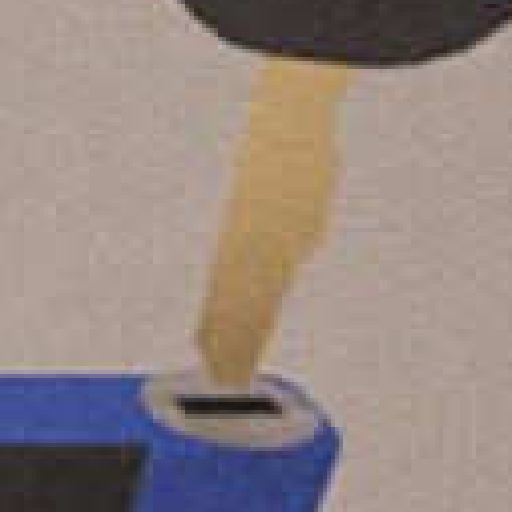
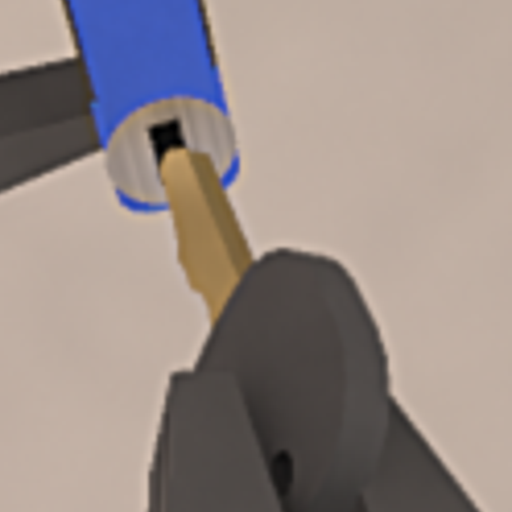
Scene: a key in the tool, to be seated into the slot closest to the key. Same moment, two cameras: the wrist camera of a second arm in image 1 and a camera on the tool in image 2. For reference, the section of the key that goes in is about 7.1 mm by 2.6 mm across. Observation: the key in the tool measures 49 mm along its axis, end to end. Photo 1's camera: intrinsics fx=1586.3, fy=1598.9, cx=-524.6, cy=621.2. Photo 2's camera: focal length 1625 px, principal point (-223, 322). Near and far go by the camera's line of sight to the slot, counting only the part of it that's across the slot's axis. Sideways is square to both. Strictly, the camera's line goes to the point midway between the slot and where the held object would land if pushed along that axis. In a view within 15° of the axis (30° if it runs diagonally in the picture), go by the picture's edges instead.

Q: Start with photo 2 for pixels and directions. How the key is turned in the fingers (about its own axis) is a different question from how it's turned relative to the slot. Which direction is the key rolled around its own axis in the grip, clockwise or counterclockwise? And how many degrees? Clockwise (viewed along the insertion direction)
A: 14° clockwise
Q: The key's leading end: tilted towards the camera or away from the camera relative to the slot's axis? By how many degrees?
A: 1° away
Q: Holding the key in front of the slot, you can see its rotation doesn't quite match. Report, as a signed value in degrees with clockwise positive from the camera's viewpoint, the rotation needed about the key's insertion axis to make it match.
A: -34 degrees
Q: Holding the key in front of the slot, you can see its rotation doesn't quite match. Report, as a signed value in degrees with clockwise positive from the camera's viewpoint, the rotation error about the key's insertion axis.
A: +34 degrees
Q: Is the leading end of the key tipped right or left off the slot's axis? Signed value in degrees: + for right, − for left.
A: -2
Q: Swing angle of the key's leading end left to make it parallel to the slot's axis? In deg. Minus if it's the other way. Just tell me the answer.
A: -2
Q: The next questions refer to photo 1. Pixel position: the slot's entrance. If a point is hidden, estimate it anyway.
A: (228, 406)
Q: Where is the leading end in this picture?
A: (235, 382)
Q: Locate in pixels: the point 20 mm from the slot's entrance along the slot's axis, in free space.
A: (307, 154)
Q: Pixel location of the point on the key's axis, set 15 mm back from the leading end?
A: (286, 191)
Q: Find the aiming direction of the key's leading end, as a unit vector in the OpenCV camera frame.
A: [0.02, 0.83, 0.55]
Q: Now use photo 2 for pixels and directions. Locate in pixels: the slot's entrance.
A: (170, 151)
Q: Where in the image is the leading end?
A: (175, 163)
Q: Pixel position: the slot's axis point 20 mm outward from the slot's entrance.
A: (211, 278)
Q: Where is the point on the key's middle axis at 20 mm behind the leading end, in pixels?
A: (225, 287)
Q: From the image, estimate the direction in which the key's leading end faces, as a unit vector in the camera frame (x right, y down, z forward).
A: [-0.03, -0.64, 0.77]
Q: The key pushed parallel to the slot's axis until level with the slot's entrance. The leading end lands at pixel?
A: (171, 151)
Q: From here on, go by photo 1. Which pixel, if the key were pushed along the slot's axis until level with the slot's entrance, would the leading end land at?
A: (228, 406)
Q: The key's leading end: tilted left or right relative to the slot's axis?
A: Right
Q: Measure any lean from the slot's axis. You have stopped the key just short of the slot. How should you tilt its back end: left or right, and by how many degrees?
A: Right, 2°
